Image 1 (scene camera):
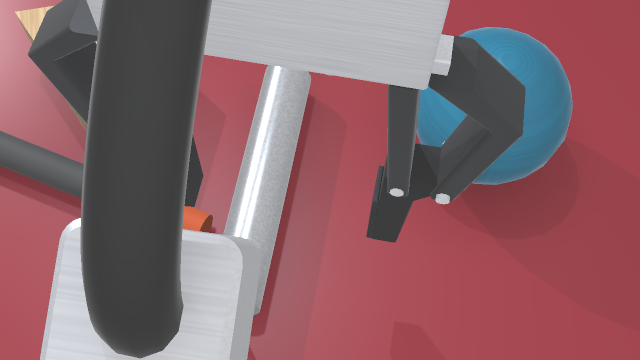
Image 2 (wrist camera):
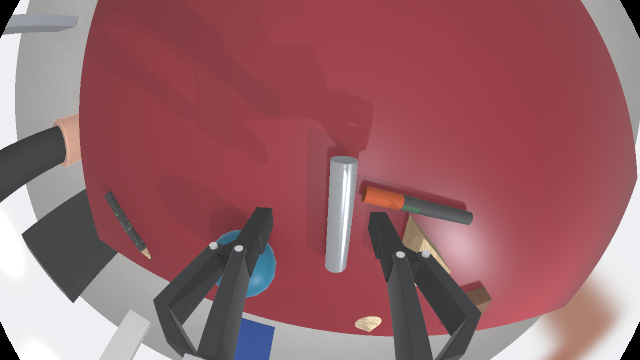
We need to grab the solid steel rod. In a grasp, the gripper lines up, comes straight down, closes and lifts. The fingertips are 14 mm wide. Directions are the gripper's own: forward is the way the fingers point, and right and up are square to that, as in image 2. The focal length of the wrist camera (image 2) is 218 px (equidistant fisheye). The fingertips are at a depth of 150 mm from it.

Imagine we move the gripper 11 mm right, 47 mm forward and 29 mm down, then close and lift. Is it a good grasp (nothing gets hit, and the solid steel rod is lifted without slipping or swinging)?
No

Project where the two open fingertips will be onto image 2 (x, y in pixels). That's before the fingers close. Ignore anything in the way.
[296, 217] and [367, 219]

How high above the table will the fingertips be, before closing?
20 mm
